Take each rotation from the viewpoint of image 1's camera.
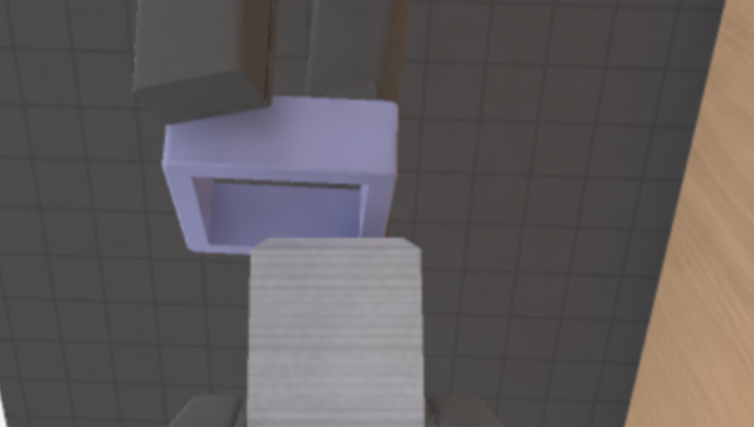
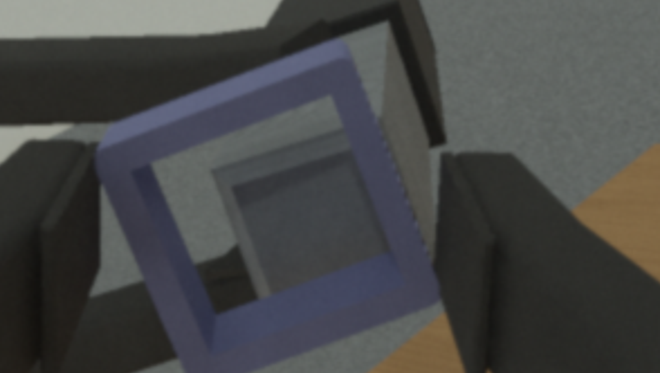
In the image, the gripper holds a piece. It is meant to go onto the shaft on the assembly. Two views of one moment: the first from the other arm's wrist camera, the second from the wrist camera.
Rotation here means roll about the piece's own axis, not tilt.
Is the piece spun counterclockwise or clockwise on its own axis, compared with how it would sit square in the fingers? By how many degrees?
clockwise, 23°
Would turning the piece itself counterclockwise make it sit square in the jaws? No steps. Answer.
yes
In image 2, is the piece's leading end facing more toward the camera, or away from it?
away
